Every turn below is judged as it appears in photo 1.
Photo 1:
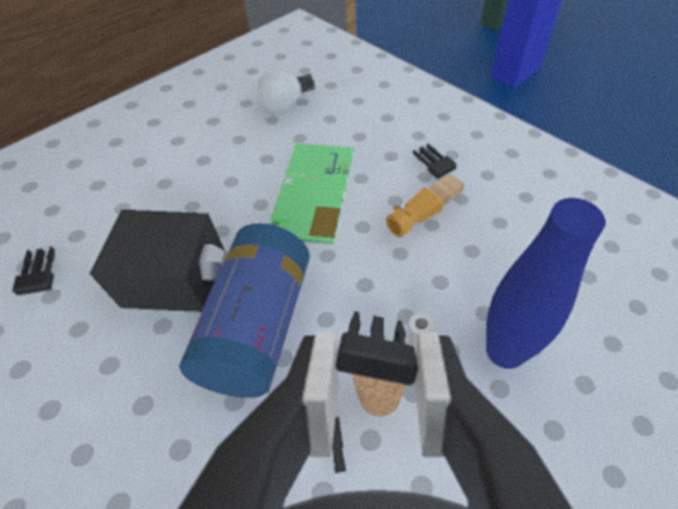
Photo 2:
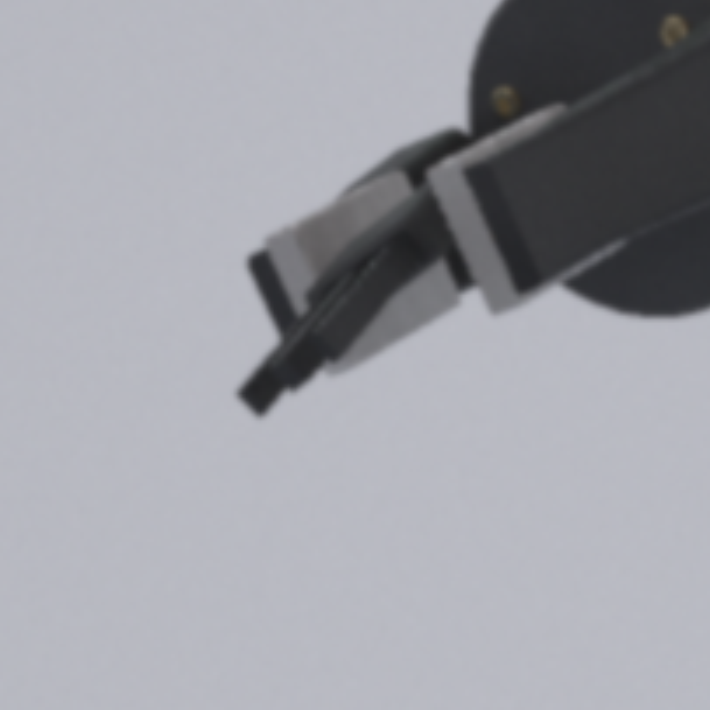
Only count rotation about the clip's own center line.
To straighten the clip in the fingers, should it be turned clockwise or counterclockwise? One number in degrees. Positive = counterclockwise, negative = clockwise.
12
